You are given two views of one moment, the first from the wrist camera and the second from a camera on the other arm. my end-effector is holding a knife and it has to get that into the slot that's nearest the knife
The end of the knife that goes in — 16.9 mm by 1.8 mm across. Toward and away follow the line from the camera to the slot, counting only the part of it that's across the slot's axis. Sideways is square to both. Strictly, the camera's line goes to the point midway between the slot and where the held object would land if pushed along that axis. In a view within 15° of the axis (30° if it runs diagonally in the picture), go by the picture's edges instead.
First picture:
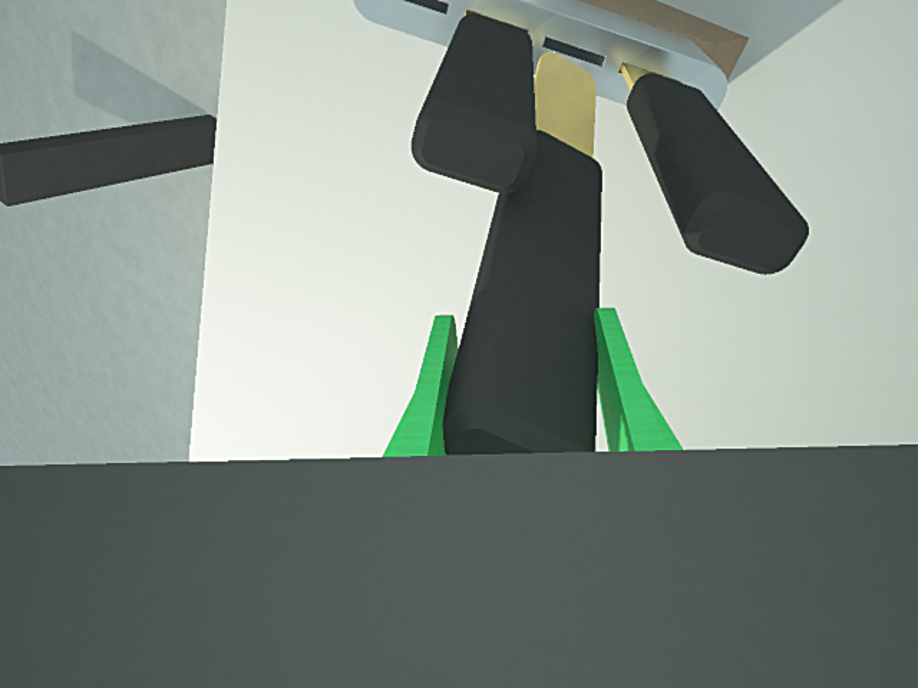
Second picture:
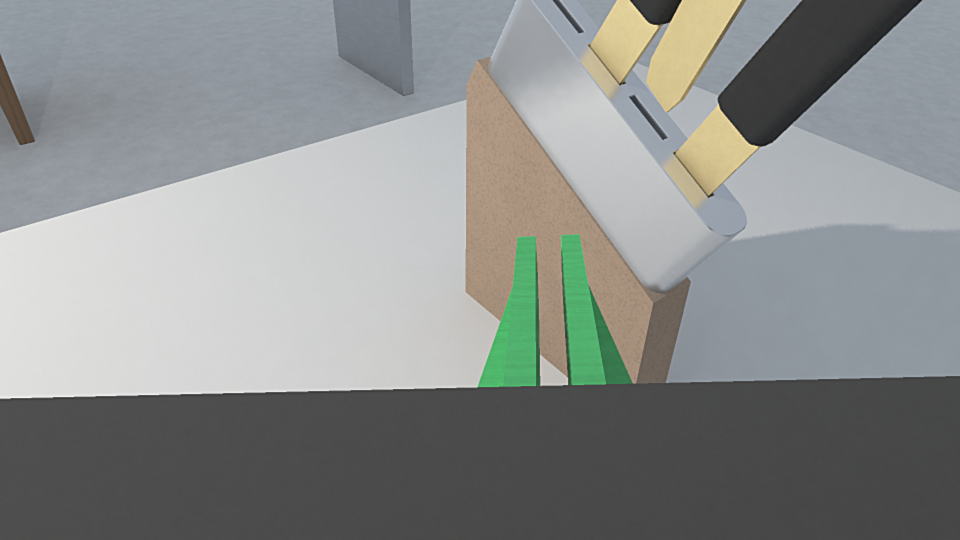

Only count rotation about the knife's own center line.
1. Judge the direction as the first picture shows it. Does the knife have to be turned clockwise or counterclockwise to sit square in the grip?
counterclockwise
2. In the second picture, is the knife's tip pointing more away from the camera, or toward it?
away
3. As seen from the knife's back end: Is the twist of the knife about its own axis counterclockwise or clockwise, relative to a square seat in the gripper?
clockwise
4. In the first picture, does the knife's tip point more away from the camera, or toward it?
away
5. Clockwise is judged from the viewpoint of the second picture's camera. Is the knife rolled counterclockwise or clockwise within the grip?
clockwise
